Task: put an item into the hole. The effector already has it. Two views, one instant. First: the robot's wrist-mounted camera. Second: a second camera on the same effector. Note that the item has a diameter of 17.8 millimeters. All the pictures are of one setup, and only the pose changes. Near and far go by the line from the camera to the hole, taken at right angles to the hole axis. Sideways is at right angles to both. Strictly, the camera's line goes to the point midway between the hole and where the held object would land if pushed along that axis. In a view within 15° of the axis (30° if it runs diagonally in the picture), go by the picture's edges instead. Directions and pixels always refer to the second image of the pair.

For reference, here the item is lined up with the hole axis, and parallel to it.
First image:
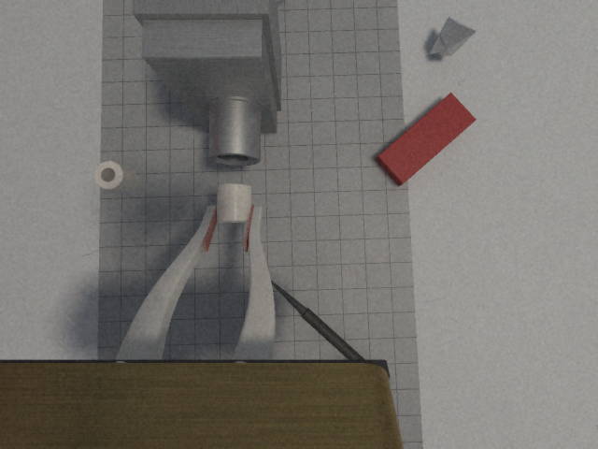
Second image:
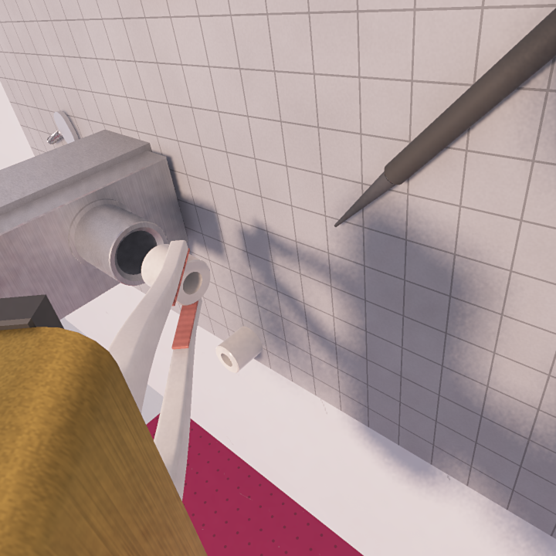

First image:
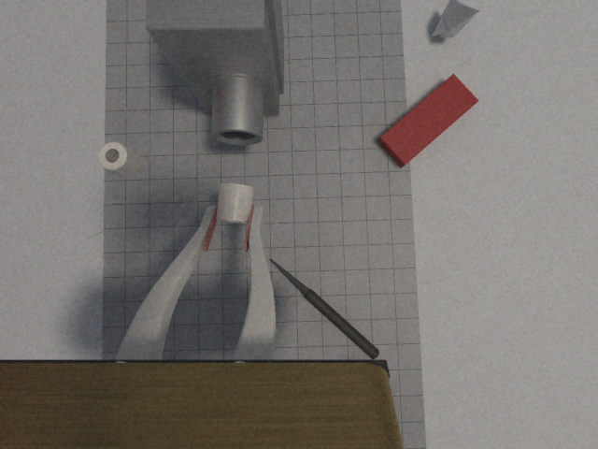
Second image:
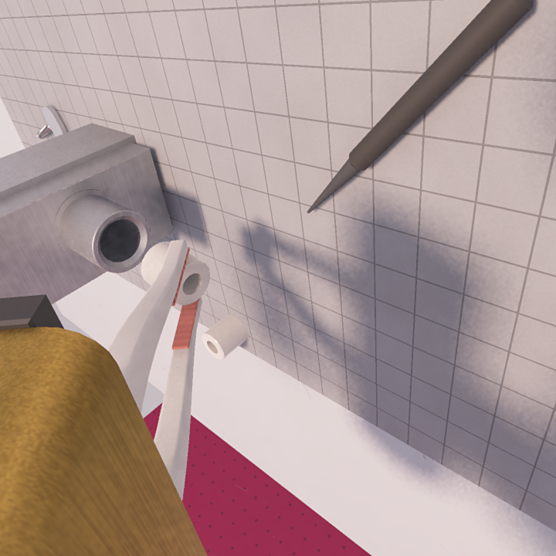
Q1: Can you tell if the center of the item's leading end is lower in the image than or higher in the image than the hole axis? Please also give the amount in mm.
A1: 0 mm
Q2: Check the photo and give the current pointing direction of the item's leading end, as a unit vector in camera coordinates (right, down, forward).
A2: [-0.73, -0.42, 0.53]

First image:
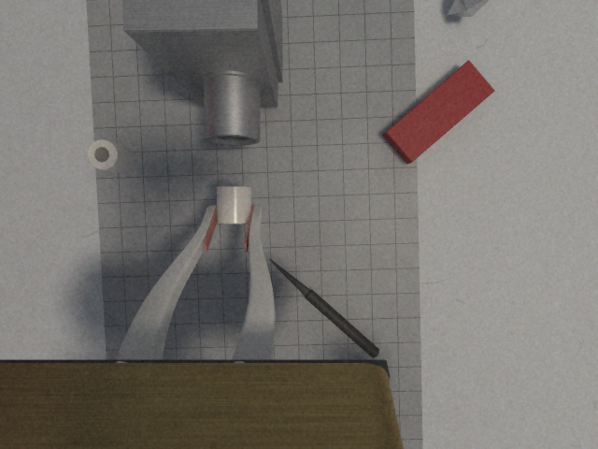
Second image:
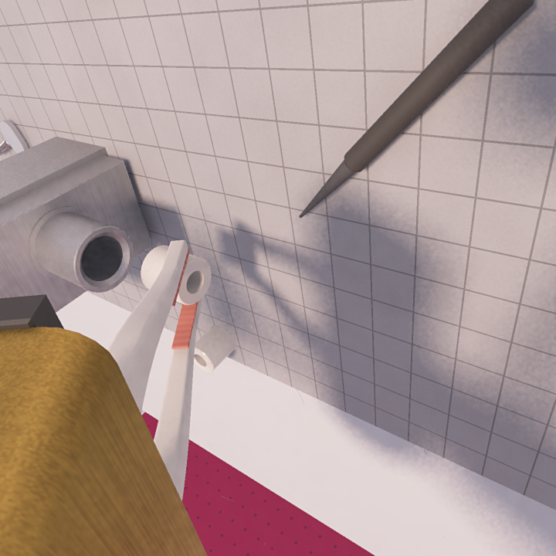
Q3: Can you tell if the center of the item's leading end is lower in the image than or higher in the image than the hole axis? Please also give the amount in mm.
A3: higher, 5 mm
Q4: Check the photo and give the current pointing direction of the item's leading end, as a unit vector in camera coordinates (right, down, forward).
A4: [-0.81, -0.29, 0.51]

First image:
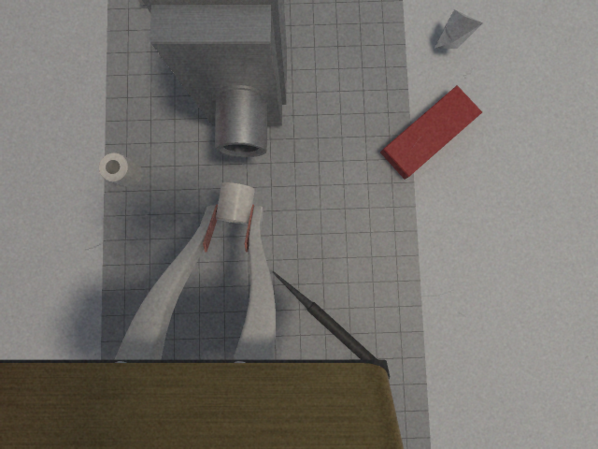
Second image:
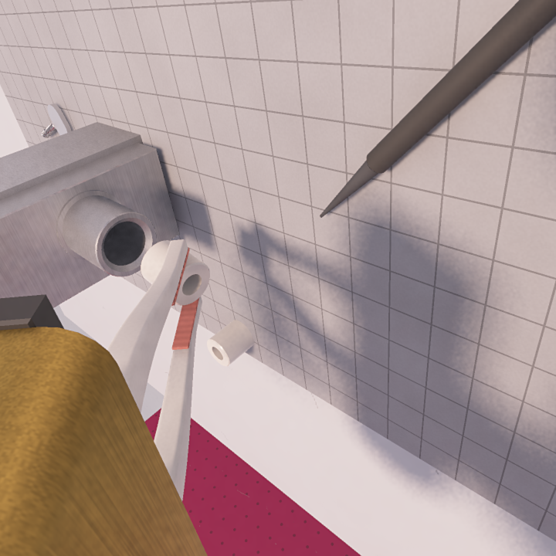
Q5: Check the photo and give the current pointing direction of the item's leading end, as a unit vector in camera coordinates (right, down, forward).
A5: [-0.72, -0.47, 0.51]
